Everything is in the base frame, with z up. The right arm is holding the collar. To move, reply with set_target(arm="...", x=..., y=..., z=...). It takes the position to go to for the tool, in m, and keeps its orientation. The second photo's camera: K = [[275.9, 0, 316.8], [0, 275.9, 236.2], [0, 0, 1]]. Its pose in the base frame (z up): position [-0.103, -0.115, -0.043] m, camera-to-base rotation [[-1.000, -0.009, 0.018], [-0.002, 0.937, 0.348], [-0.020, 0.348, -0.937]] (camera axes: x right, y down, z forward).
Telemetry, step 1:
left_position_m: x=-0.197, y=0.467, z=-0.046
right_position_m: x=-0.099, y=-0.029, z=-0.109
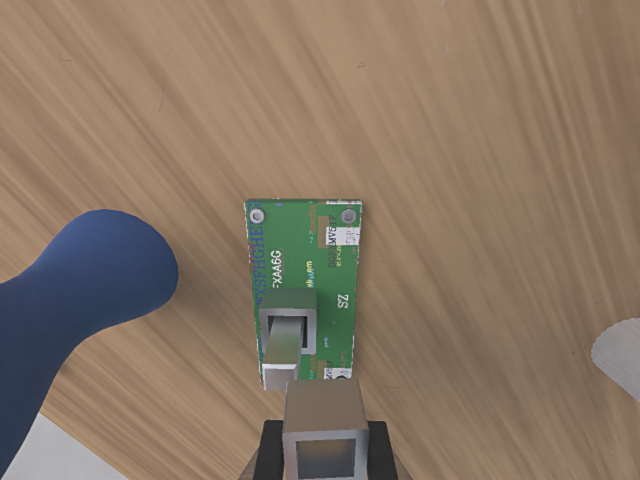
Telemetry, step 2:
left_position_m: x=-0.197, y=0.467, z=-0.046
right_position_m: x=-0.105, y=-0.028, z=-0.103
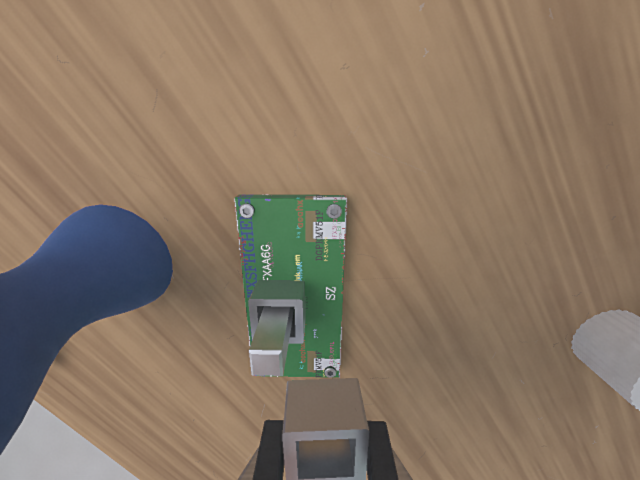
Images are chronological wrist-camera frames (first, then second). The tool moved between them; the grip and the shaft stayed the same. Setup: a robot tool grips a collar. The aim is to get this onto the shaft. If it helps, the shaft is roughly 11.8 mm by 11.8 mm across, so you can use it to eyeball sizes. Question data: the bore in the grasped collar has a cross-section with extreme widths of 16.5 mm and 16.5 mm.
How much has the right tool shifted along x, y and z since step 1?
x=-0.006, y=0.001, z=0.006
